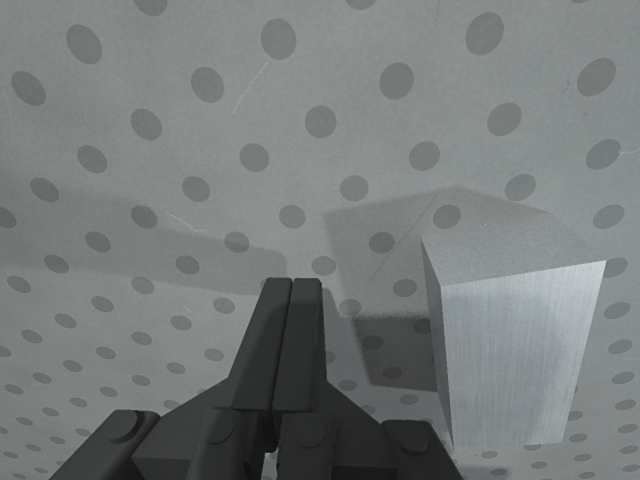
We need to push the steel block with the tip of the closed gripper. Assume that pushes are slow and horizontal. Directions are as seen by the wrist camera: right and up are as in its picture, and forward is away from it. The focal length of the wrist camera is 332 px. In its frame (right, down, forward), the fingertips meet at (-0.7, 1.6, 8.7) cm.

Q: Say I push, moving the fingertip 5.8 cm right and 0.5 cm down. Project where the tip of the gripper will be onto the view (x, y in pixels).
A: (515, 317)

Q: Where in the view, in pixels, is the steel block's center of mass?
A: (496, 346)

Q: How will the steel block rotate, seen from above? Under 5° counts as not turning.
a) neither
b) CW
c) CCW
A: b
